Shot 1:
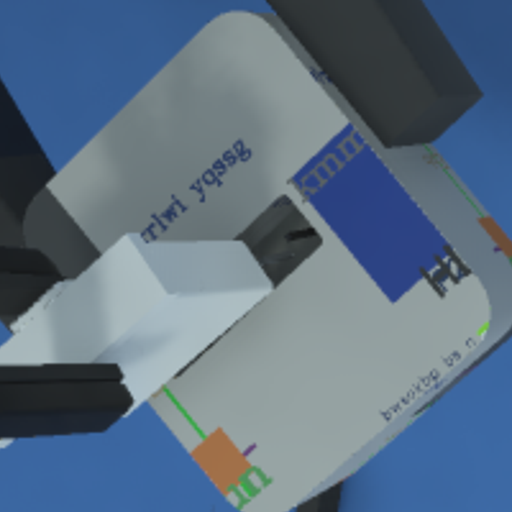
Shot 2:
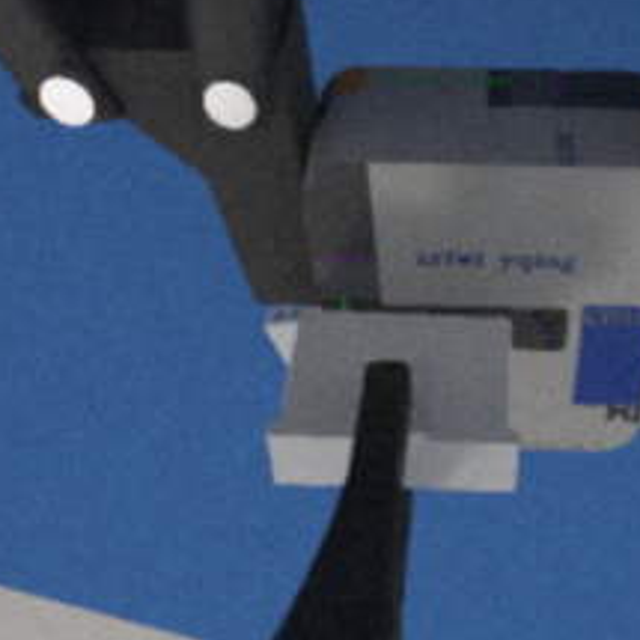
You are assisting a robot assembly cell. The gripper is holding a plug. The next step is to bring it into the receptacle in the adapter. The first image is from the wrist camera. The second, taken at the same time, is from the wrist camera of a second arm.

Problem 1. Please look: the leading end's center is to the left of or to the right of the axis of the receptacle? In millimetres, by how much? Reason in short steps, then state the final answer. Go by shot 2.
Leading end at [405, 335], receptacle at [464, 328]
Gap along the axis ≈ 1.2 mm
Pushed straight in, it lands at [406, 328]
Its miss has a component of 58.0 px left
Scale that way ≈ 8.58 px/mm
Offset = 58.0 / 8.58 = 6.8 mm
So: left, 6.8 mm
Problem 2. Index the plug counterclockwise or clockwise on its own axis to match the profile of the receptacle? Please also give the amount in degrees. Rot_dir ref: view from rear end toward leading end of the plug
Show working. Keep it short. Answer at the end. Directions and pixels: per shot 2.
Across its leading end, its midline runs from [302, 331] to [508, 339]
Matched to the receptacle, that would run from [302, 333] to [509, 337]
So it's rolled about 2° clockwise
So: counterclockwise, 2 degrees
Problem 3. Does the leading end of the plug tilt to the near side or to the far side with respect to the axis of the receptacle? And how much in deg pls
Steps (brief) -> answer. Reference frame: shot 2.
If it were straight, the plug would be seen about 46° from end-on
It's seen about 40° from end-on
Its rear end leans 46 - 40 = 6° to the near side, so its leading end points to the far side
So: far side, 6 degrees
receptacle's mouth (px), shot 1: [228, 287]
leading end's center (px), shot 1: [182, 329]
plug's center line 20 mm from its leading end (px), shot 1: [61, 343]
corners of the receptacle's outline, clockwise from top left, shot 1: [135, 331], [284, 191], [325, 241], [174, 380]
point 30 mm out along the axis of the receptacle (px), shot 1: [63, 331]
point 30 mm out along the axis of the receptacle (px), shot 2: [456, 544]
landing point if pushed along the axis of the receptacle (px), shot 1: [188, 327]
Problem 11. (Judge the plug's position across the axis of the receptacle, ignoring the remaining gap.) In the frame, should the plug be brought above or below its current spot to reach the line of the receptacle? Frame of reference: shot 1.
Above
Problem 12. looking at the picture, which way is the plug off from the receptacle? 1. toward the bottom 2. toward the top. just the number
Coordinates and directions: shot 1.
1
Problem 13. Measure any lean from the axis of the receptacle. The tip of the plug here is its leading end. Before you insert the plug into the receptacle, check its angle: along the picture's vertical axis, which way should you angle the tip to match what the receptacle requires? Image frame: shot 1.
Up
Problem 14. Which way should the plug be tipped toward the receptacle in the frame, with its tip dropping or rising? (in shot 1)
rising
